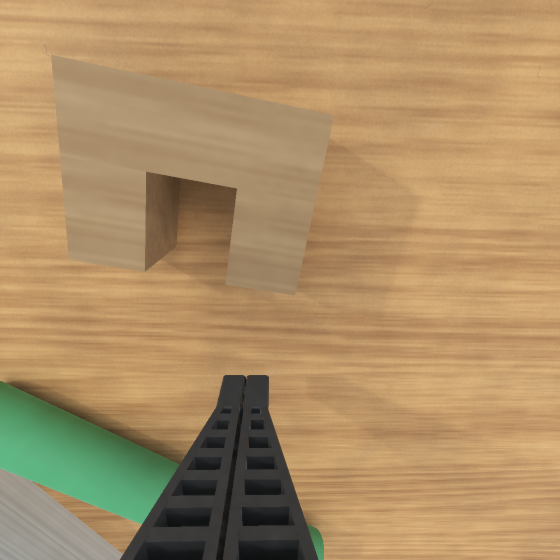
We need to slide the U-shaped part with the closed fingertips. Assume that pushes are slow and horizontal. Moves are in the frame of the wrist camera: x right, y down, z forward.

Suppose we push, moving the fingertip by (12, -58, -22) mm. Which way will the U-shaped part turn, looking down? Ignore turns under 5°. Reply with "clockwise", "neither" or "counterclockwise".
counterclockwise

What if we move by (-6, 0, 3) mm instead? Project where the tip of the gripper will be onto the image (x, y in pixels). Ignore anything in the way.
(232, 384)

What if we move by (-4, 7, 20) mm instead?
(242, 387)

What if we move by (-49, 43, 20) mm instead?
(148, 462)
